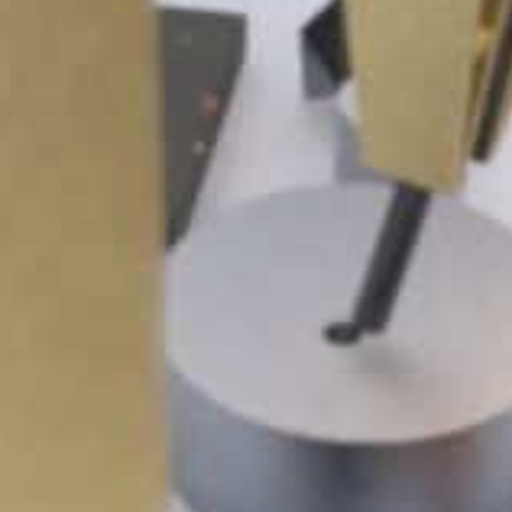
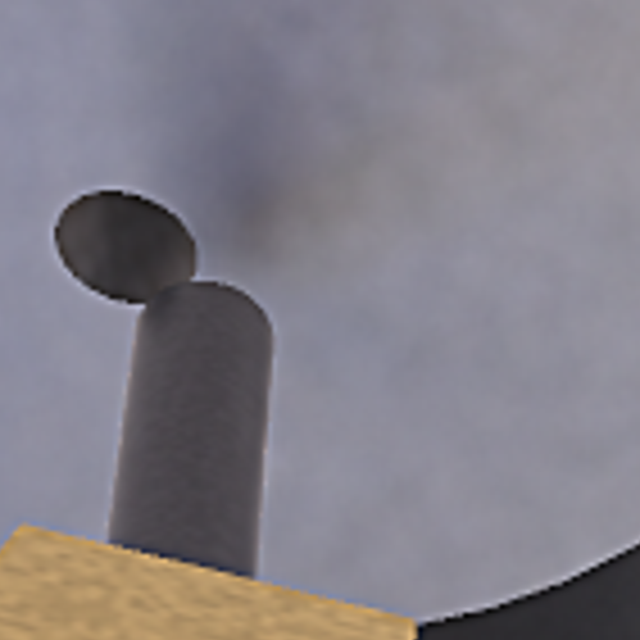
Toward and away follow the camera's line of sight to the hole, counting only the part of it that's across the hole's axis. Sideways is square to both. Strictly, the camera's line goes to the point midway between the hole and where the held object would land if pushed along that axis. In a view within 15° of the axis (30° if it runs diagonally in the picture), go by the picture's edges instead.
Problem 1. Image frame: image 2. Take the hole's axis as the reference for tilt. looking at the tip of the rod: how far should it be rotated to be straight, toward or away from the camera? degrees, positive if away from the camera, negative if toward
-13°
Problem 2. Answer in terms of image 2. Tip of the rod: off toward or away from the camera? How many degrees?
Away, 13°
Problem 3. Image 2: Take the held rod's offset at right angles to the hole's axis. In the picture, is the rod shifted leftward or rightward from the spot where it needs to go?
It's shifted rightward.
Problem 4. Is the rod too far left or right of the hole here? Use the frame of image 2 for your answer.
right
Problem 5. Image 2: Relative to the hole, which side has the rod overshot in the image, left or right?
Right
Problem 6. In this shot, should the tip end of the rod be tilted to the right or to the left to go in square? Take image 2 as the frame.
It should be tilted to the right.
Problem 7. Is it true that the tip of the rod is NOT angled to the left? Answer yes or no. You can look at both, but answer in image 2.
no
